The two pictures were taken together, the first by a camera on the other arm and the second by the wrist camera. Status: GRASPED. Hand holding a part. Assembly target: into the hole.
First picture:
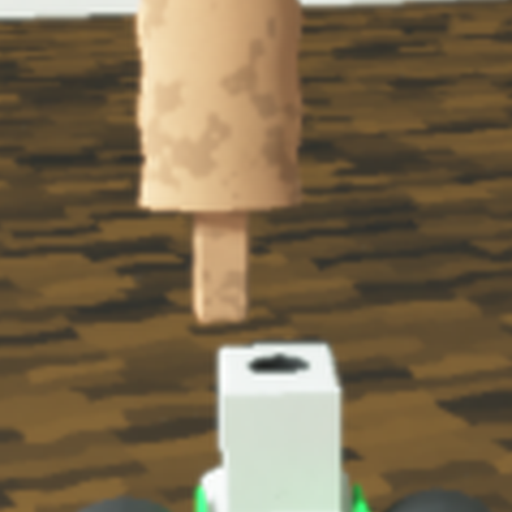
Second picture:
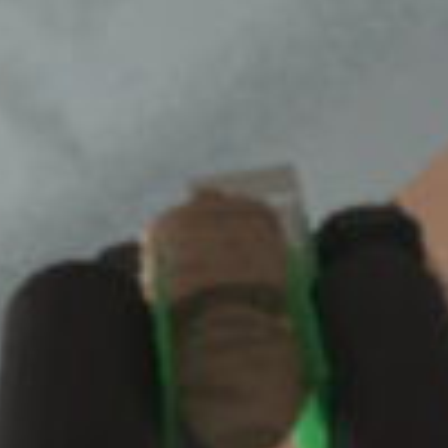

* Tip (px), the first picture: (223, 318)
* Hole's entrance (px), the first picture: (278, 365)
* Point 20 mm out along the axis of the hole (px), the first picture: (276, 120)
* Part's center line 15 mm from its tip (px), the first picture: (221, 139)
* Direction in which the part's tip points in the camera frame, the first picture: [0.01, 0.98, 0.21]
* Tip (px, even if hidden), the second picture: (206, 208)
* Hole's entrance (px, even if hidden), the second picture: (261, 293)
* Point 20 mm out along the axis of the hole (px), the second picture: (276, 370)
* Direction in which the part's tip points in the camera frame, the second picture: [-0.04, -0.11, 0.99]
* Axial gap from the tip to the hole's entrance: 0.4 mm
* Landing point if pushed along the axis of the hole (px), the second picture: (206, 207)
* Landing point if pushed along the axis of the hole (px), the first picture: (223, 322)
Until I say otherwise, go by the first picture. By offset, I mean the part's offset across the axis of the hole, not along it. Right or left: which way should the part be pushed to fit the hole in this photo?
It should be pushed to the right.
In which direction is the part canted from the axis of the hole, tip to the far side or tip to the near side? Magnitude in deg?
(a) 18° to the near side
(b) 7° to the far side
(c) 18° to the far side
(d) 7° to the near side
d
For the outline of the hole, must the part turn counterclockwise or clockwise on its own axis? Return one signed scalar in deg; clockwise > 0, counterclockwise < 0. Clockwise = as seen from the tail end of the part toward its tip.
2
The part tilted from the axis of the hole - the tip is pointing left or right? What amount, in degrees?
0°
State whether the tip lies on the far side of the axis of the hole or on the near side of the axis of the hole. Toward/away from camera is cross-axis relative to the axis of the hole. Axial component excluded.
Far side
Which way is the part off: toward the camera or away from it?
Away from the camera, 9.7 mm.
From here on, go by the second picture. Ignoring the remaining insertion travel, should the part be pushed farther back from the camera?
Yes.
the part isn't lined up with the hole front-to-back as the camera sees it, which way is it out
forward, toward the camera
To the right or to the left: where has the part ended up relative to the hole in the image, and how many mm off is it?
To the left, 3.9 mm
